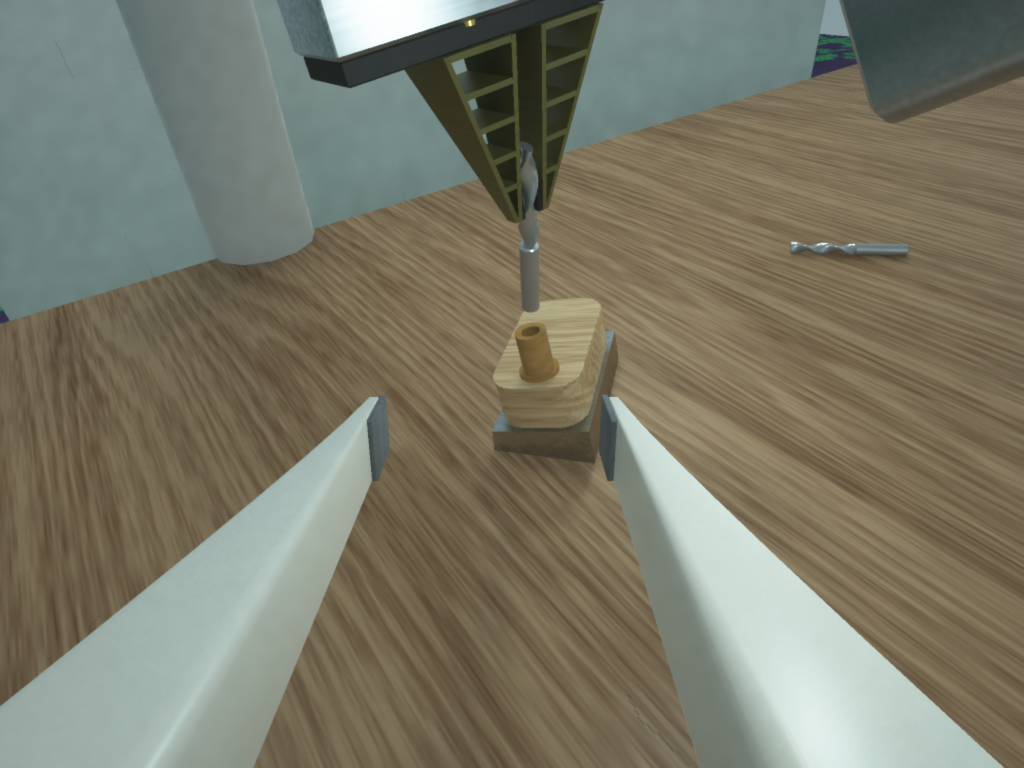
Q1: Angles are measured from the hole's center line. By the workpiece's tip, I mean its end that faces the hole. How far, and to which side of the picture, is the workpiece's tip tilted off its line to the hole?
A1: 8.6° to the left

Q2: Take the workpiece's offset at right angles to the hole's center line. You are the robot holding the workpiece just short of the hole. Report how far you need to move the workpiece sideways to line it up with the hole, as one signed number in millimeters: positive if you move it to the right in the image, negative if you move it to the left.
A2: -2.4 mm

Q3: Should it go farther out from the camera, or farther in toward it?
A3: Farther in toward the camera, 2.1 mm.

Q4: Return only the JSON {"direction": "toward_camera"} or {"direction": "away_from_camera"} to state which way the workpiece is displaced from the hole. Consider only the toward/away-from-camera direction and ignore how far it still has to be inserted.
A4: {"direction": "away_from_camera"}

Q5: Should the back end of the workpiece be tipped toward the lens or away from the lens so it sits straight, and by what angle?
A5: Away from the lens, 15.2°

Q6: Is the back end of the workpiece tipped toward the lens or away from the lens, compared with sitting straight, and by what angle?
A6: Toward the lens, 15.2°

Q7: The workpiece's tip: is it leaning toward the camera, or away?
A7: away
